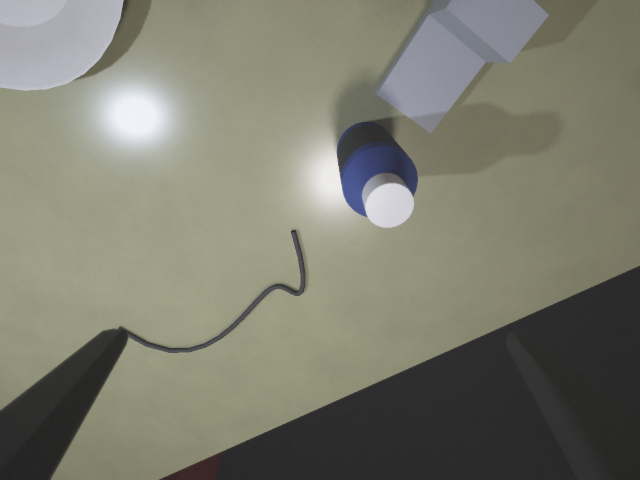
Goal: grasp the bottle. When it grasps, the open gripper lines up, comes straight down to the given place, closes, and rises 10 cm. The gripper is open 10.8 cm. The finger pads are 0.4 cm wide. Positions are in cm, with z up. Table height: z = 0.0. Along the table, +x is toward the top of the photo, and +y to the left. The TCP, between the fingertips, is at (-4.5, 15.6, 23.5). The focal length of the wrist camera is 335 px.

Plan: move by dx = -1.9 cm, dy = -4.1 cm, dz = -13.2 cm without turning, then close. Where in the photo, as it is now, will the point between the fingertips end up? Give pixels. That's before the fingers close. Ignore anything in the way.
(382, 208)

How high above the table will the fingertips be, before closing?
10.3 cm

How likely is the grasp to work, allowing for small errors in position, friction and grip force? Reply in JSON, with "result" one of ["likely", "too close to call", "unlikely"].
{"result": "too close to call"}
